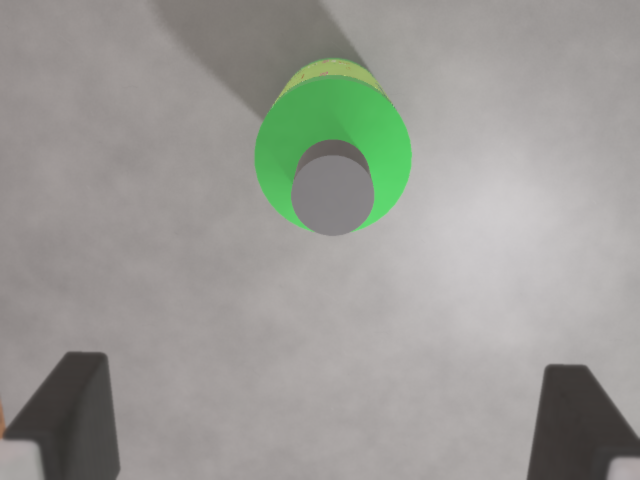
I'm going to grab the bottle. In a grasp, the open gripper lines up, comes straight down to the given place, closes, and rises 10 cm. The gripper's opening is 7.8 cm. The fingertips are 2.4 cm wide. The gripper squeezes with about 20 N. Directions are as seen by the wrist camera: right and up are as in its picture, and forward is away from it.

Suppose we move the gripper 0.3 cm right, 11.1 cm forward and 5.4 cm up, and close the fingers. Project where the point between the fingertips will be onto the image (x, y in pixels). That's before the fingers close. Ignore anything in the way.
[331, 184]

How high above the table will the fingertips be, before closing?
16.5 cm

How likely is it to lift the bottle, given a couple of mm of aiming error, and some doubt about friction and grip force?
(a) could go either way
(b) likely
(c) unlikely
b
